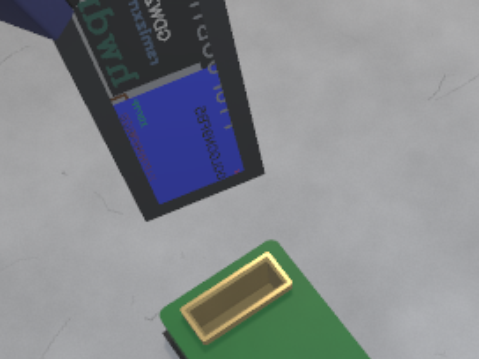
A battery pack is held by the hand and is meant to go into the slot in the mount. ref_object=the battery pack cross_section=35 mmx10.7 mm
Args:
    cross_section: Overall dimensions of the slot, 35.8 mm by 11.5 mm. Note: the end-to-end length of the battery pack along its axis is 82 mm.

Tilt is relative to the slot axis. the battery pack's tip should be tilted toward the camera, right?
no

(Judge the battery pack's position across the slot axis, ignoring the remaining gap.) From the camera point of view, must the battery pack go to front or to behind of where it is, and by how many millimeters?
To front, 1.9 mm

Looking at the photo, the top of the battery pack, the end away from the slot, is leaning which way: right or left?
left

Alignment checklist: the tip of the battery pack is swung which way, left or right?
right

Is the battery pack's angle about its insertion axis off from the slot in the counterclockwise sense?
No.

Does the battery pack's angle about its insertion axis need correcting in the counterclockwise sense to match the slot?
Yes.

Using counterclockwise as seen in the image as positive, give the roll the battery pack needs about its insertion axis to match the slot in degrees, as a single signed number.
13

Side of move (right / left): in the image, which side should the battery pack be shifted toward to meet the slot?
Right

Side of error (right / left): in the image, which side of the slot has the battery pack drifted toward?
Left

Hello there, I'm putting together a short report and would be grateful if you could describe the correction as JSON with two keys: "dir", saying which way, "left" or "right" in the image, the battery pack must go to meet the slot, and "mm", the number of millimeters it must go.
{"dir": "right", "mm": 1.7}
